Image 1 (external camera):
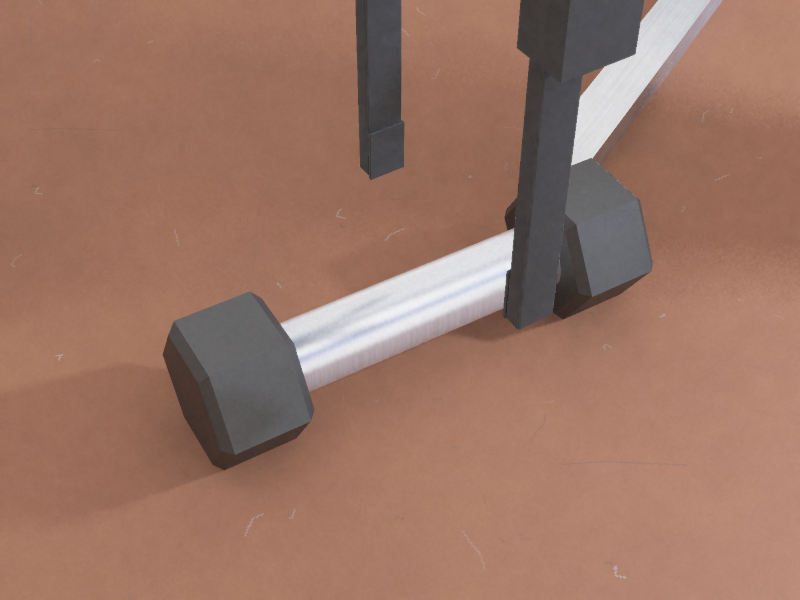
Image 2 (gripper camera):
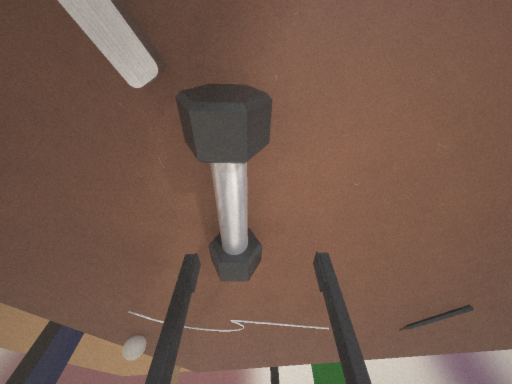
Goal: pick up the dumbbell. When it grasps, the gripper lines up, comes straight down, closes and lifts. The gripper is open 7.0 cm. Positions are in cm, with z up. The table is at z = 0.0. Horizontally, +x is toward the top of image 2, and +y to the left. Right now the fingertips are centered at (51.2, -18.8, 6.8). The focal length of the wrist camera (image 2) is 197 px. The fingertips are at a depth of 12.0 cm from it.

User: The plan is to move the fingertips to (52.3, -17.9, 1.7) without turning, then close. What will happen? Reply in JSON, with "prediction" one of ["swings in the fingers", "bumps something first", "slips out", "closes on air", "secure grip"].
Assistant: {"prediction": "secure grip"}

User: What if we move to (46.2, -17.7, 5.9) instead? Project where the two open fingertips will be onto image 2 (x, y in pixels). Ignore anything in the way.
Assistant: (199, 282) and (285, 281)

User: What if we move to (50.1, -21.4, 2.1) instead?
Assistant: (245, 215) and (329, 214)

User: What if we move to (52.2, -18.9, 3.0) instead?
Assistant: (208, 204) and (305, 203)

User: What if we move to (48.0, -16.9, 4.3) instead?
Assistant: (190, 253) and (276, 252)

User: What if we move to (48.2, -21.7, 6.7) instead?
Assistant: (248, 280) and (346, 279)

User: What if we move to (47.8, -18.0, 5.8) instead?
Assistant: (199, 271) and (291, 270)

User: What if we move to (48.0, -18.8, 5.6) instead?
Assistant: (210, 267) and (302, 266)
